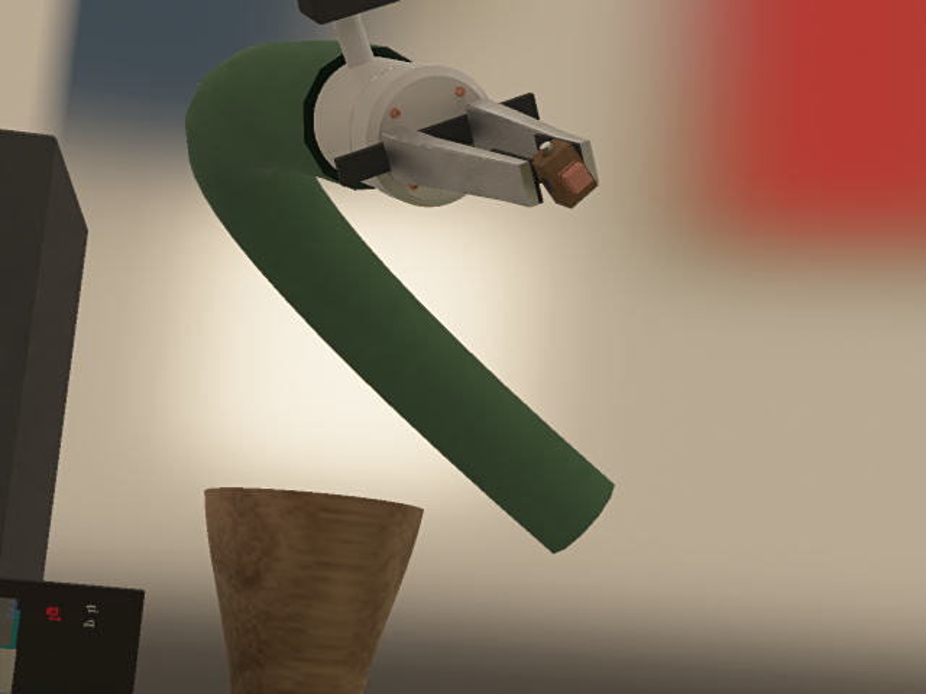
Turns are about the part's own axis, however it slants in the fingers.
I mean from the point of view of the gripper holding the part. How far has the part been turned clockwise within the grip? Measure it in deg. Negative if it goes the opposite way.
22
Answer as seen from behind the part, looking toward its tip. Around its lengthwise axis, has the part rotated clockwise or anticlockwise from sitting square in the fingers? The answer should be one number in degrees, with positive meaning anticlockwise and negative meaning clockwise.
-22
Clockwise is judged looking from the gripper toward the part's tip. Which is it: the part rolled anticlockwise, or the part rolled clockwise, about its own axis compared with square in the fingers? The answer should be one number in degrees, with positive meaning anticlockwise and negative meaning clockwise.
-22
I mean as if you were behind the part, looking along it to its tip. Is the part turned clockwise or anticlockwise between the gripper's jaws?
clockwise
